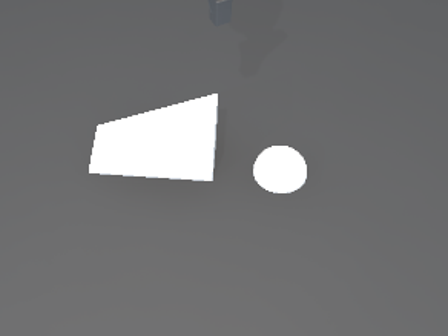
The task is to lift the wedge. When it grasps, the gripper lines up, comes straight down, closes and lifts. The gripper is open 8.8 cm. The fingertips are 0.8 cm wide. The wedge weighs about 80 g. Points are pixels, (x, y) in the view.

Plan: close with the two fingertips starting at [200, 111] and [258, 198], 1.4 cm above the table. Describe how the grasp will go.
It slips out as the fingers close.
